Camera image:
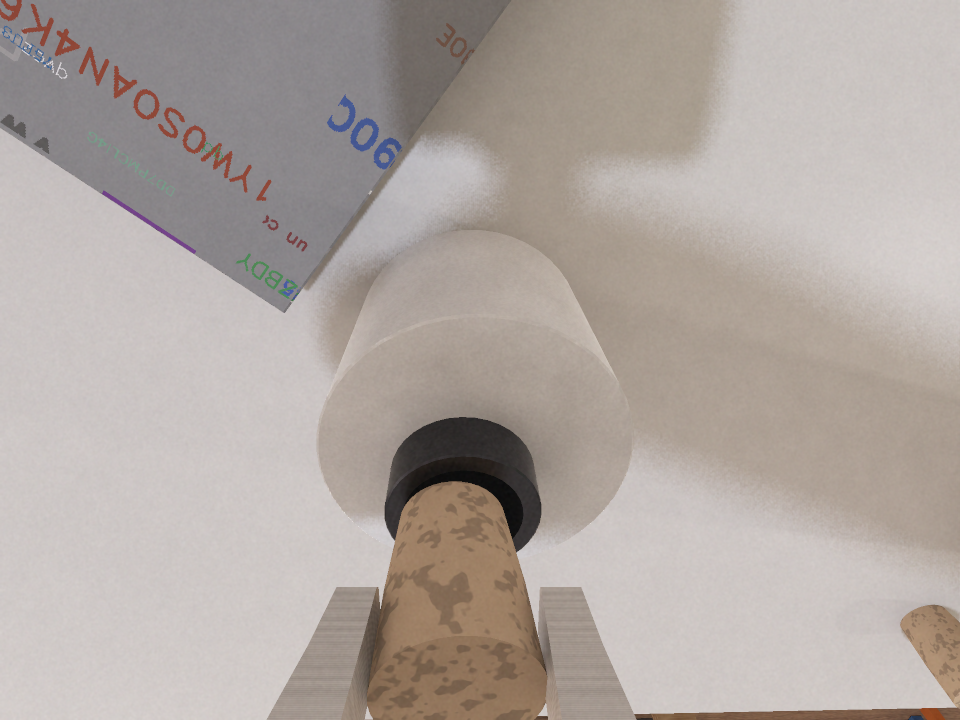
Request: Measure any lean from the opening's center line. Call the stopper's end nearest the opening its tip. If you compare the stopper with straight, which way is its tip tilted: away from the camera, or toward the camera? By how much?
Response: Away from the camera, 4 degrees
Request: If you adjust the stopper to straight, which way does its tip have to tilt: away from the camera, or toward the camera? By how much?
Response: Toward the camera, 4 degrees
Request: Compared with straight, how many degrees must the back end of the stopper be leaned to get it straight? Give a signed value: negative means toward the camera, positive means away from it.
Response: +4°
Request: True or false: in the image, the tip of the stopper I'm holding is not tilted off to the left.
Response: False
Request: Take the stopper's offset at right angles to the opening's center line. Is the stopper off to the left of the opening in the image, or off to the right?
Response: It's off to the left.
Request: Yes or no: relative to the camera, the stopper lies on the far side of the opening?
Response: No
